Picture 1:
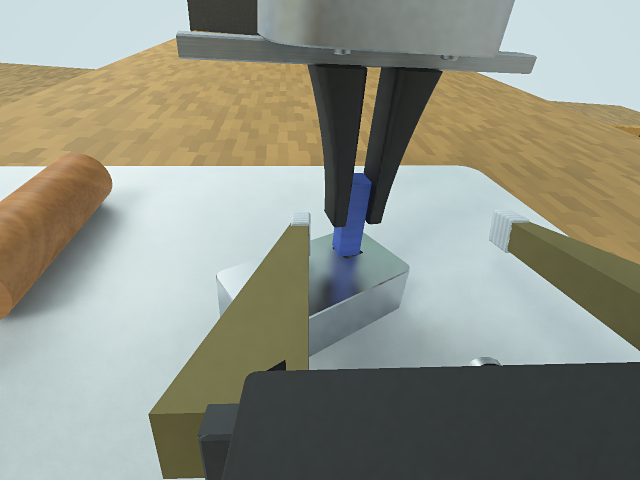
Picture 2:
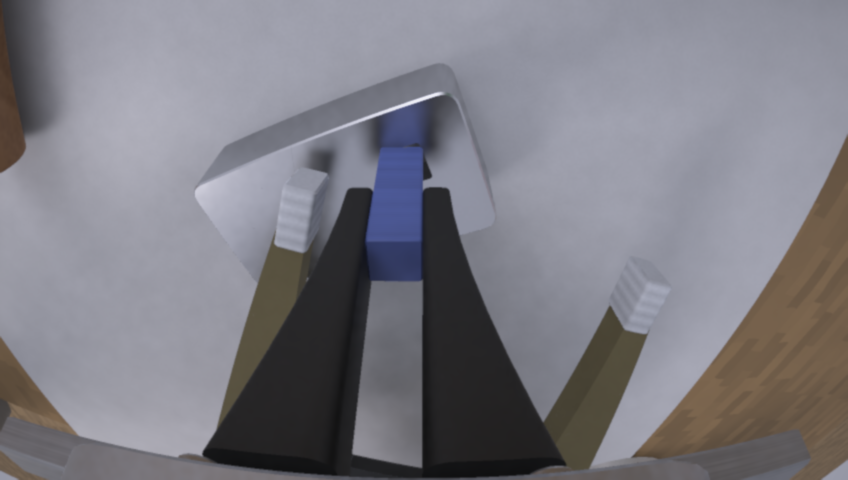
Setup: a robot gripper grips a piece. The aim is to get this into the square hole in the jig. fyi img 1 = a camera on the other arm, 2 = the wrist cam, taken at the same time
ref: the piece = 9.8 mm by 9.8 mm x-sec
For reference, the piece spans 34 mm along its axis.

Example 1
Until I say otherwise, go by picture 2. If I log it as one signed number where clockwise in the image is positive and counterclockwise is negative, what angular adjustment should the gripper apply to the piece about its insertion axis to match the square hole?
-20°

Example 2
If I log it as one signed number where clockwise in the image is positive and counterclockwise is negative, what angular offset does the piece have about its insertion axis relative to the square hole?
20°

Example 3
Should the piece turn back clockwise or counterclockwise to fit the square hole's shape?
counterclockwise

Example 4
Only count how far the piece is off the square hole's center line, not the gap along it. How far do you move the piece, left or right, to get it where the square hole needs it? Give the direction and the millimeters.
0.9 mm right

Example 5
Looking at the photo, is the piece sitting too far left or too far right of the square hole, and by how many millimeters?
Too far left, 0.9 mm
